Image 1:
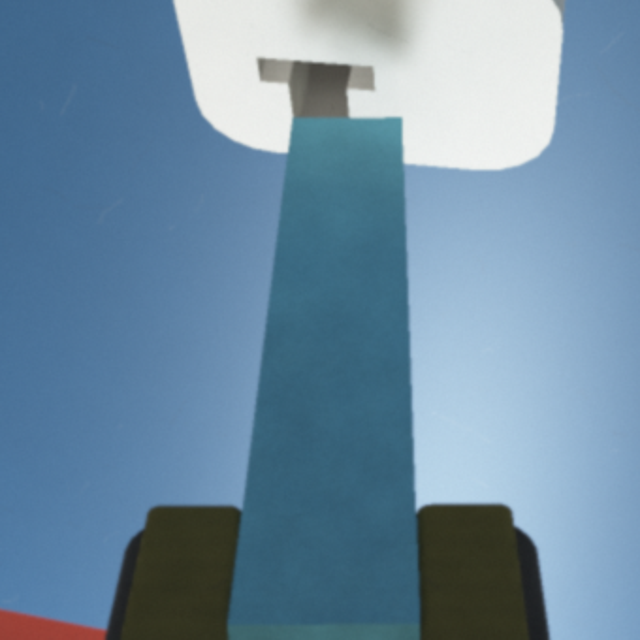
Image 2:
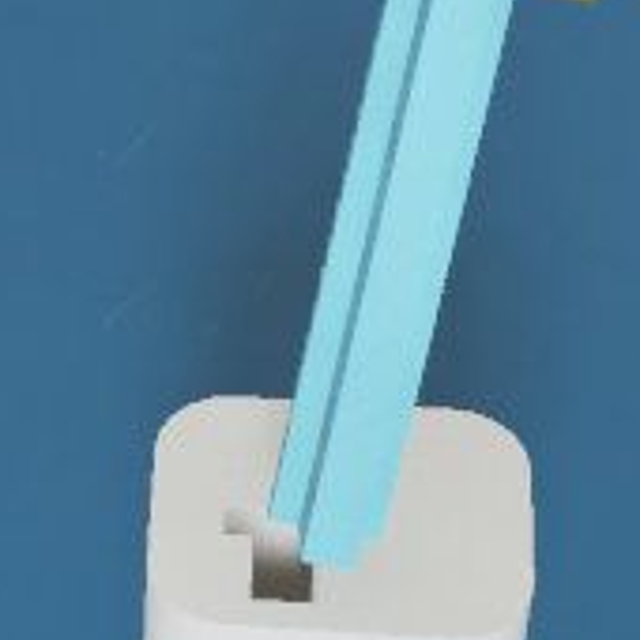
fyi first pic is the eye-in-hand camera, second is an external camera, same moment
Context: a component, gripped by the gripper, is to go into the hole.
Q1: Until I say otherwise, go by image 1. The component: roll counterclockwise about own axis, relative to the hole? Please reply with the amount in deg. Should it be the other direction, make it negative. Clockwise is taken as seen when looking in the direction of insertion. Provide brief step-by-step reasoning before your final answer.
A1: Across its tip, its midline runs from [294, 167] to [402, 166]
Matched to the hole, that would run from [294, 167] to [402, 166]
So it's rolled about 0°
So: 0
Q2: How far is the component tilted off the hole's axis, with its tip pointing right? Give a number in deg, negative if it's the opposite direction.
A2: -4
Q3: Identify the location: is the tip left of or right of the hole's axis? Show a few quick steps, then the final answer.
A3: Tip at [348, 166], hole at [319, 100]
Gap along the axis ≈ 8.7 mm
Pushed straight in, it lands at [356, 122]
Its miss has a component of 41.5 px right
Scale that way ≈ 6.42 px/mm
Offset = 41.5 / 6.42 = 6.5 mm
So: Right
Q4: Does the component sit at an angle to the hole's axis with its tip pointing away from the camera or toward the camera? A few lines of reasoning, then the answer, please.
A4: If it were straight, the component would be seen about 53° from end-on
It's seen about 27° from end-on
Its back end leans 53 - 27 = 26° toward the camera, so its tip points away from the camera
So: Away
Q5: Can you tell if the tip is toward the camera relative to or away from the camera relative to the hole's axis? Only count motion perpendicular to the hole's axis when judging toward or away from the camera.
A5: Away
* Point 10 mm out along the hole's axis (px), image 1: [308, 150]
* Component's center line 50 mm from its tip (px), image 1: [340, 353]
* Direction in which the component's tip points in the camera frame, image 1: [0.01, -0.47, 0.88]
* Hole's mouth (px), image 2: [283, 554]
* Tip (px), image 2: [325, 542]
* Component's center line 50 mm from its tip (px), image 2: [402, 219]
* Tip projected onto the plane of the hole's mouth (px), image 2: [322, 581]
